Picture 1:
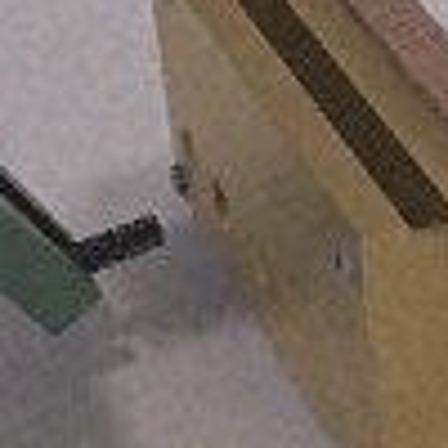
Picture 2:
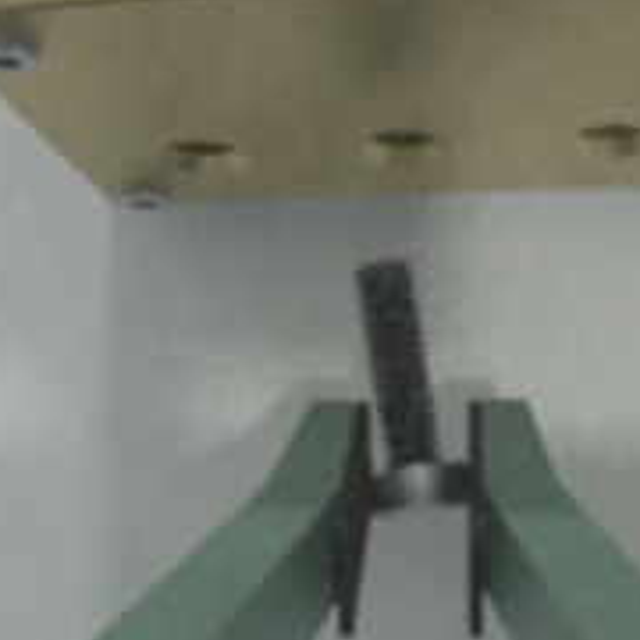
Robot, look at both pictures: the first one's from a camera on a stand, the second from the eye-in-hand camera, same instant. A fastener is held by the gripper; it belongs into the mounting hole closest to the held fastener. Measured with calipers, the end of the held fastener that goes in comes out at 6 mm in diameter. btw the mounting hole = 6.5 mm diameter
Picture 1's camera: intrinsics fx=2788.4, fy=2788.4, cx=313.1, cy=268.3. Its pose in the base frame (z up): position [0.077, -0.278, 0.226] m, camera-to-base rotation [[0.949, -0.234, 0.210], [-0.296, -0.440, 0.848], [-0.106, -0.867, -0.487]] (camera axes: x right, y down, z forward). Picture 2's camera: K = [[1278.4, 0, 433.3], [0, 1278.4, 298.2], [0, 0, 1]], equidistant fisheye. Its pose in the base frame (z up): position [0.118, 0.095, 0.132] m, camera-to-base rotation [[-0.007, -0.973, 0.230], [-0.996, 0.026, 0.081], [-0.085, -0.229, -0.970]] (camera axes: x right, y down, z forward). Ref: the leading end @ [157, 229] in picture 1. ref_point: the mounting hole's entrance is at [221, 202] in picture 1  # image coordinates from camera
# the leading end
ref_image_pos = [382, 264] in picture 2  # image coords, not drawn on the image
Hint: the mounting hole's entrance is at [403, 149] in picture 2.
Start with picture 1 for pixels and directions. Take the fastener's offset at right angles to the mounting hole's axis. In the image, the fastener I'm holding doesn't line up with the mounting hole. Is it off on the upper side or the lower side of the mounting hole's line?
lower
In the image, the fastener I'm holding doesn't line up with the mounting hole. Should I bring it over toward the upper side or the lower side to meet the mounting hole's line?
upper
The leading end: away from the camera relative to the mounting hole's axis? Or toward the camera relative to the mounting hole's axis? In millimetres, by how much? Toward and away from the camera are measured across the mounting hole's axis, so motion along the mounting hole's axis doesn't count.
away, 3.6 mm
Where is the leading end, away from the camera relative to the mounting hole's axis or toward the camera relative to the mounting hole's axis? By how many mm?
away, 3.6 mm
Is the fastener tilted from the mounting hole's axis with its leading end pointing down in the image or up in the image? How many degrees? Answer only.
up, 7.7°
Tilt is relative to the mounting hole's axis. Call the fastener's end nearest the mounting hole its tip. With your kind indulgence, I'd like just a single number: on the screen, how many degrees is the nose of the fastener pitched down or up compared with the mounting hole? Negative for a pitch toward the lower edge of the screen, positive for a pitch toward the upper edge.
+7.7°
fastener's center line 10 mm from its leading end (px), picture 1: [101, 251]
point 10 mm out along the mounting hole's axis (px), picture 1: [160, 217]
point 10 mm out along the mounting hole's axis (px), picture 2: [403, 252]
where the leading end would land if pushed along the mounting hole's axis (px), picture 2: [382, 161]
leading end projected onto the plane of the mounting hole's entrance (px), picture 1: [219, 214]
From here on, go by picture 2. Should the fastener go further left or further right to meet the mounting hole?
right
